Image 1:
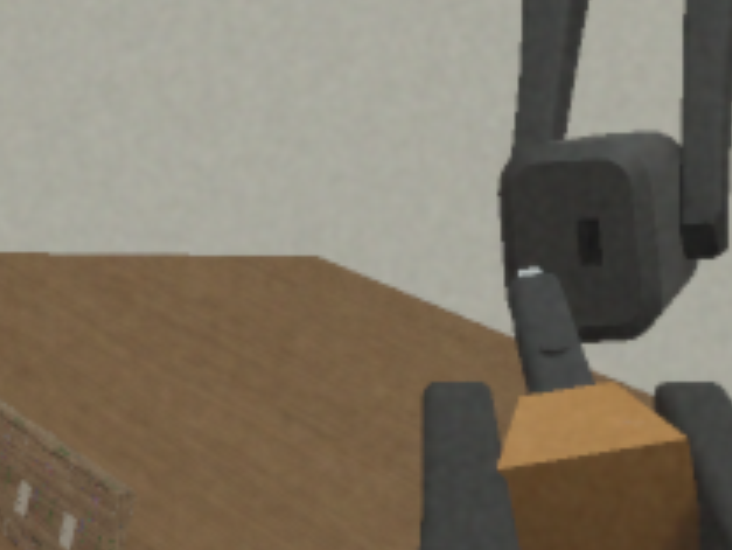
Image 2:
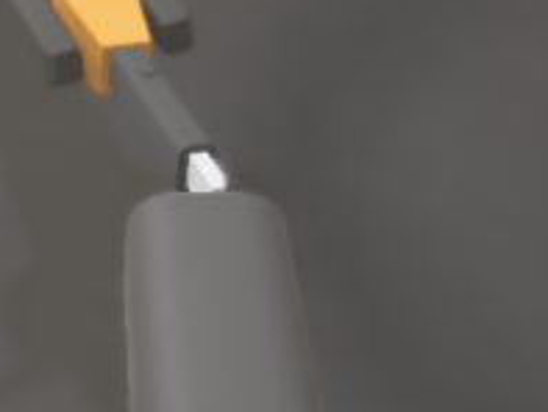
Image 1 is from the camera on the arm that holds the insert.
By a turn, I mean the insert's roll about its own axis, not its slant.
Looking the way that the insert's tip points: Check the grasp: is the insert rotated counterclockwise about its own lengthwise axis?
yes
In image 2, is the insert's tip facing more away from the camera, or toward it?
toward
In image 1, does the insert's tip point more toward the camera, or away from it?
away
